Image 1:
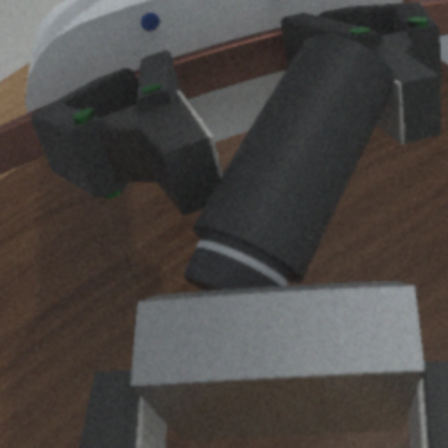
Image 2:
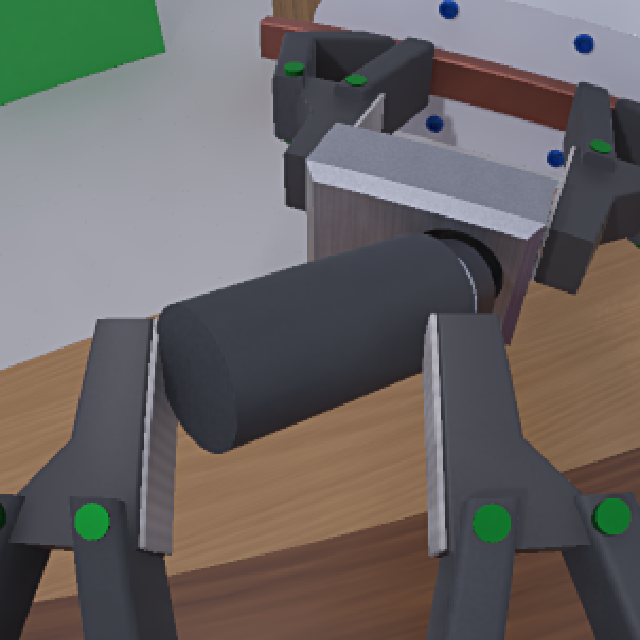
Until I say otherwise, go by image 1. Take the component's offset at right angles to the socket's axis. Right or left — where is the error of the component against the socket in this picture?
Left
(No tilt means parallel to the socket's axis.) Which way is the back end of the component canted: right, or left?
It's canted right.
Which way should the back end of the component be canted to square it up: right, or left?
It should be canted left.
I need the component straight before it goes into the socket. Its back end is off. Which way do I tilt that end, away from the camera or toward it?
Away from the camera.
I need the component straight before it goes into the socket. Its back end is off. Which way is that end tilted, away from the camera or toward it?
Toward the camera.
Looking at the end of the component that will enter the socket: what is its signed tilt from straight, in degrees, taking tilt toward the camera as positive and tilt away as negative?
-22°
